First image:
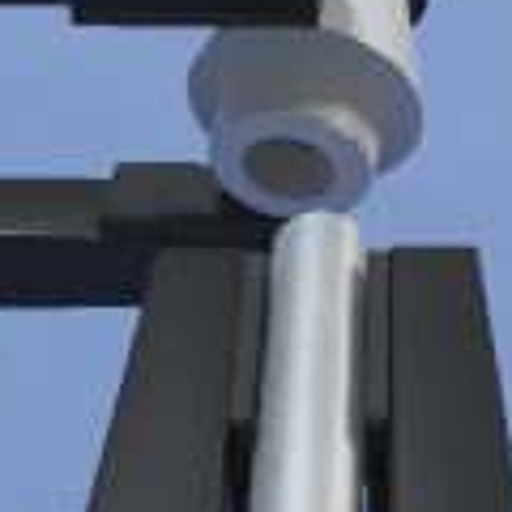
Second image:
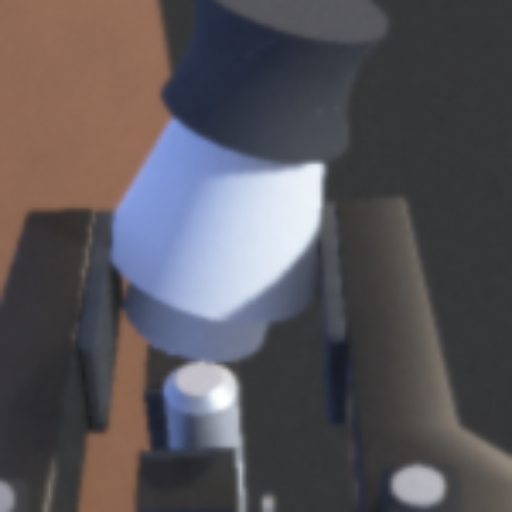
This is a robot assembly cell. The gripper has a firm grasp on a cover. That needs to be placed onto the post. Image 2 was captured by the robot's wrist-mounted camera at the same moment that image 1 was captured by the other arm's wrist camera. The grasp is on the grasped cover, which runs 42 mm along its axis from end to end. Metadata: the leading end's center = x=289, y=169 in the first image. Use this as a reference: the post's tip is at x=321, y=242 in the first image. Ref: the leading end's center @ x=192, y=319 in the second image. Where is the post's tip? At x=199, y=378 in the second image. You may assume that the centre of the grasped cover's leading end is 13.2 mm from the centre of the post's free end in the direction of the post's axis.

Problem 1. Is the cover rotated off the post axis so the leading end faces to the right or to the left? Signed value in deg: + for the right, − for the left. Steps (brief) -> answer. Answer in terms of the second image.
Leading end at x=192, y=319
30 mm back along its center line: x=261, y=97
If it were straight, that would be at x=175, y=110
The difference has a component of 87.8 px to the right
At about 9.23 px/mm, that's 87.8 / 9.23 = 9.5 mm
Its tail end leans asin(9.5 / 30) = 18° that way, so its leading end points to the left
So: -18
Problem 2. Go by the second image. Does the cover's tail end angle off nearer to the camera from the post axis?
no
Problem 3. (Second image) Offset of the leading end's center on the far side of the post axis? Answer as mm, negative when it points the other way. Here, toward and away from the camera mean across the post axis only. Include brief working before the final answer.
The second image: leading end at x=192, y=319, post at x=199, y=378
The first image: leading end at x=289, y=169, post at x=321, y=242
Let g be the gap along the axis, d the offset away from the second image's camera, and s the offset to the right in the second image
s ≈ -0.2 mm
In the second image it looks 7.0 mm out along the axis: 0.72 g + 0.7 d = 7.0
In the first image it looks -3.6 mm across the axis (right is positive): 1.0 d + 0.01 s = -3.6
Solving: g = 13.2 mm, d = -3.6 mm
So: -3.6
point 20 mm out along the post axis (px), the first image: x=326, y=135
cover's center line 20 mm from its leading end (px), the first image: x=323, y=30
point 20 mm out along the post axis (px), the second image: x=189, y=256
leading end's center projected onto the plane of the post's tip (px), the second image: x=199, y=399
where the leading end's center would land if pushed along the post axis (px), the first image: x=283, y=241
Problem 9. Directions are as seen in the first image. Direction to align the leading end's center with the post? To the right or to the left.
right
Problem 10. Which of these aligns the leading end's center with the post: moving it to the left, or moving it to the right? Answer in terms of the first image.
right
